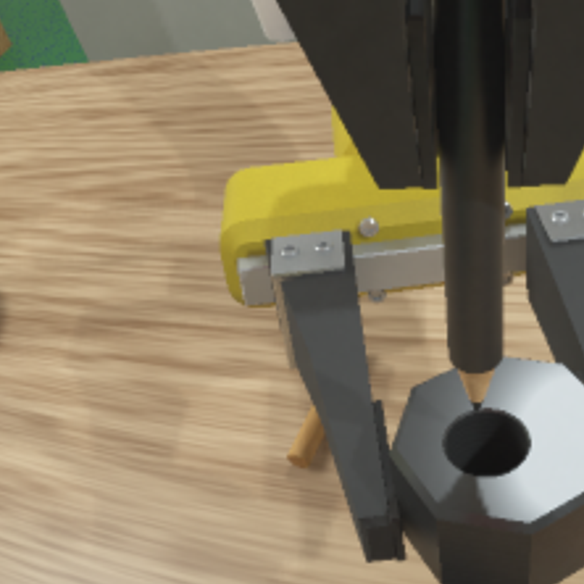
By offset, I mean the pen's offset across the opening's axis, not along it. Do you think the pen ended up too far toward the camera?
No

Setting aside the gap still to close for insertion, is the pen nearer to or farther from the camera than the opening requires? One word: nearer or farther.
farther

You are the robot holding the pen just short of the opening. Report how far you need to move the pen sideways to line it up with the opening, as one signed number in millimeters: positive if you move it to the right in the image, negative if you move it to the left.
+1.5 mm

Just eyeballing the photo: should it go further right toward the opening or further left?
It should go further right.
